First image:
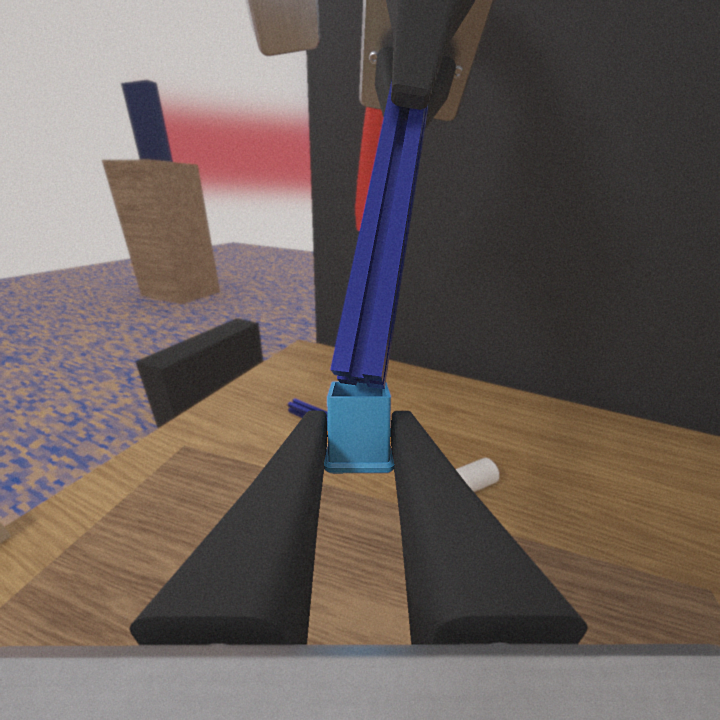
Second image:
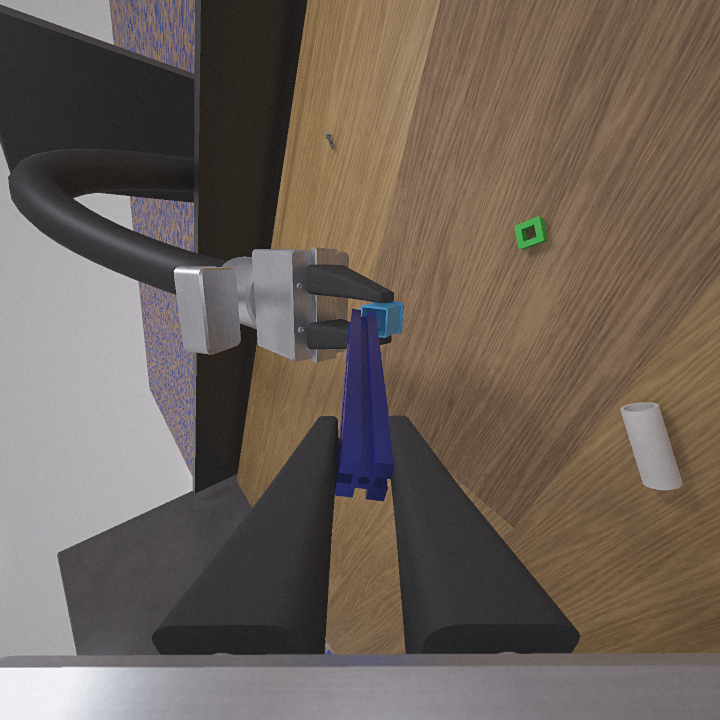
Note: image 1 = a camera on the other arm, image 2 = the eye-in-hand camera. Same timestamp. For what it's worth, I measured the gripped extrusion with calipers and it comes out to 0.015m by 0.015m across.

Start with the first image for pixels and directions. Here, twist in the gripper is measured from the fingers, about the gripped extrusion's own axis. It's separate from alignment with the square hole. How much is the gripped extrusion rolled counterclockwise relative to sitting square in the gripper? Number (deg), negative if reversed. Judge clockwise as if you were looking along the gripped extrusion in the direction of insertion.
-10.6
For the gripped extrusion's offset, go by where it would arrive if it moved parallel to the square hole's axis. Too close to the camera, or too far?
Too close.
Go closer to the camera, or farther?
Farther.
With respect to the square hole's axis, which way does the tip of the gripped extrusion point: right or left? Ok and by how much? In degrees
Left, 10.0 deg
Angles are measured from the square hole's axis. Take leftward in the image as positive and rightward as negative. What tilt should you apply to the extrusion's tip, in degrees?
-10.0°
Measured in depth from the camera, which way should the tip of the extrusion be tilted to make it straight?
Away from the camera
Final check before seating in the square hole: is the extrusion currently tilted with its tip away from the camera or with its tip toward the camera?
It is tilted with its tip 28.8° toward the camera.
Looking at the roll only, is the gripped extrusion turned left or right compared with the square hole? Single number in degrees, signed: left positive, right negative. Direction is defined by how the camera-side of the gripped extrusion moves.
+10.6
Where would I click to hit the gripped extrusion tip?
[359, 380]
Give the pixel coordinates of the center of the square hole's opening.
[359, 388]
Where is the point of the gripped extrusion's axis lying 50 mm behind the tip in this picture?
[383, 245]
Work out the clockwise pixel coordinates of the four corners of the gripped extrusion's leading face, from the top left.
[330, 369], [381, 376], [384, 389], [340, 383]
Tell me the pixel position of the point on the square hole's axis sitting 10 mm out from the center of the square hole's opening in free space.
[359, 358]
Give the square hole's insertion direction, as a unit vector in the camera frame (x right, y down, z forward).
[0.00, 0.98, 0.19]
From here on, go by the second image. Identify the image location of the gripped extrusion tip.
[361, 321]
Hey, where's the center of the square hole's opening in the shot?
[373, 321]
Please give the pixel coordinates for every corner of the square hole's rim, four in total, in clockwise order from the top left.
[362, 307], [386, 309], [384, 336], [361, 332]
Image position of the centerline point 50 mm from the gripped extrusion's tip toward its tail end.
[362, 356]
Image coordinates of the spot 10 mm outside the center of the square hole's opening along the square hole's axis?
[366, 323]
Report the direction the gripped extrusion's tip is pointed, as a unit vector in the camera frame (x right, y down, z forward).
[0.00, -0.46, 0.89]
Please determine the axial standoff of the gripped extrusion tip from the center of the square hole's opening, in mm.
4.5 mm
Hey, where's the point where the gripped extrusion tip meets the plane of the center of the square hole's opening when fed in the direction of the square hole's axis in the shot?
[365, 320]
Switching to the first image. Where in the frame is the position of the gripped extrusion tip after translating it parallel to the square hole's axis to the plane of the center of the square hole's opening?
[359, 394]
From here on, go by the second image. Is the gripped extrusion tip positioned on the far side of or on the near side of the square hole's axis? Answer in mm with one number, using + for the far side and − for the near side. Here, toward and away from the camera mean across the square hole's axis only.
+5.6
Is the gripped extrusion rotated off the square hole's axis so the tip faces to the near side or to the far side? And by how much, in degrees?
Far side, 23.4 deg
